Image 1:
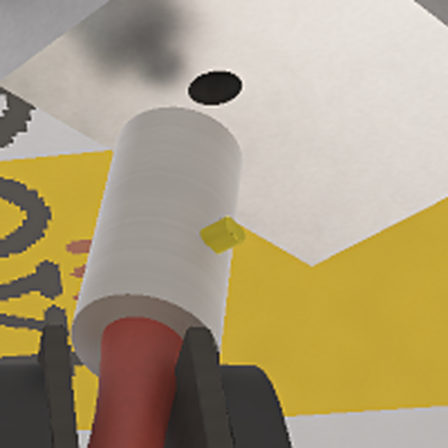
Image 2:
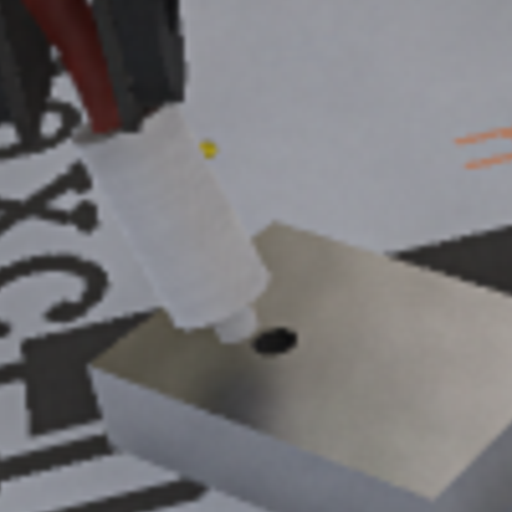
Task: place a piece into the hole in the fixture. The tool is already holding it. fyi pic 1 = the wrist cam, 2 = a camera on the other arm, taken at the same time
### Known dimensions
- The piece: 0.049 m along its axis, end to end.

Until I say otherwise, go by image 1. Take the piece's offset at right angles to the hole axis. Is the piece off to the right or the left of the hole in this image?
The left
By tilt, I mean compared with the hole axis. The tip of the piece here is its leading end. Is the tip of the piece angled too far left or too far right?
Too far right
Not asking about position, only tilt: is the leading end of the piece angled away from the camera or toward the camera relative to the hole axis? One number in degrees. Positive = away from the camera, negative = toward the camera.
+15
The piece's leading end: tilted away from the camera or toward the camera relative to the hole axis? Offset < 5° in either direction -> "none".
Away
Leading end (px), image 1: [183, 125]
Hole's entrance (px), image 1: [215, 88]
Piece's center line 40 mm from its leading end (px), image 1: [127, 438]
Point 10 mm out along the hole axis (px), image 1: [232, 164]
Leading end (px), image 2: [240, 332]
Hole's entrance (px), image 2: [274, 341]
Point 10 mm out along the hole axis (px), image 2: [260, 275]
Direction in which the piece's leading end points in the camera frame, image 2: [0.38, 0.83, 0.40]
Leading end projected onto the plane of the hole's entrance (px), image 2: [245, 355]
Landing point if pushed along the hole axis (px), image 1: [178, 100]
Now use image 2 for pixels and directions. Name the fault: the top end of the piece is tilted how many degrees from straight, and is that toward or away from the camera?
13 degrees away from the camera
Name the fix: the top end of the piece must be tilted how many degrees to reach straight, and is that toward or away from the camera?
13 degrees toward the camera
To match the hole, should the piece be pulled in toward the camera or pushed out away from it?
Pushed out
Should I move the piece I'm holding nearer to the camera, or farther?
I should move it farther.
